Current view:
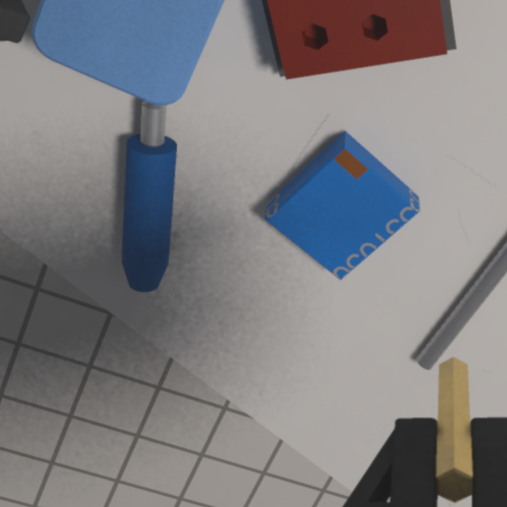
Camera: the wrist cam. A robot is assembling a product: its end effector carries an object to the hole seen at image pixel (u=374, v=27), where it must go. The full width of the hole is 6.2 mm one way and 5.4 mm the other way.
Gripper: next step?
Swing the object's rear end 4° to the right and 12° away from the viewer, pivoting on its leading end. Turn it 7° anticlockwise, as seen from its rear end. Shift the object 7.9 mm to the left and 34.7 mm toward the viewer. Then guide it straight in.
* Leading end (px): [453, 370]
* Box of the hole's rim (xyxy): [361, 14, 387, 40]
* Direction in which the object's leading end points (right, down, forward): [0.01, -0.32, 0.95]
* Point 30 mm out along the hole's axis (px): [377, 76]
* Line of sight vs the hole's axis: 18°
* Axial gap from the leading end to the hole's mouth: 77.5 mm
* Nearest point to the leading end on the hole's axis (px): [383, 192]
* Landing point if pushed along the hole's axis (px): [424, 165]
